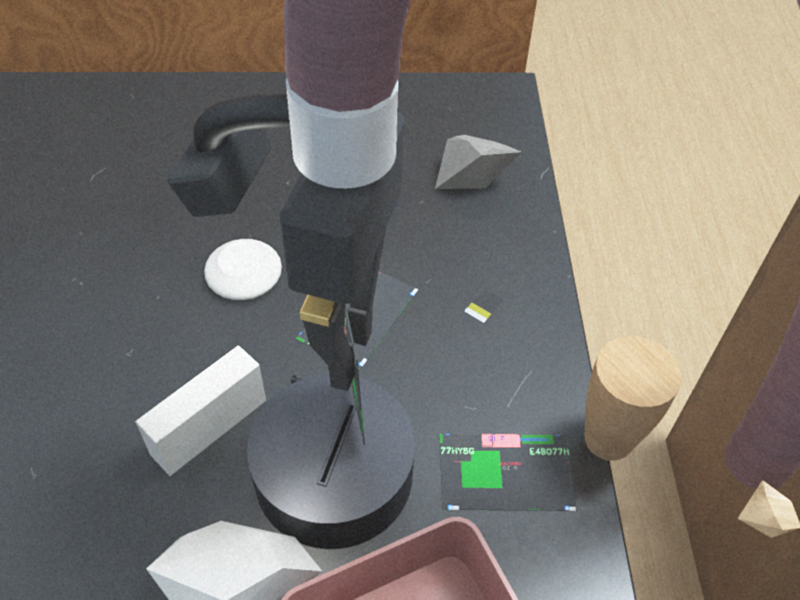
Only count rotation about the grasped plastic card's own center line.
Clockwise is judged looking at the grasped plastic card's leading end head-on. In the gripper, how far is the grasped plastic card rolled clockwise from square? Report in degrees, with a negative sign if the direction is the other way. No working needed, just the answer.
28.3

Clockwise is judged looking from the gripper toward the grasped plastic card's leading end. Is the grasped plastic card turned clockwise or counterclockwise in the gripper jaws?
counterclockwise
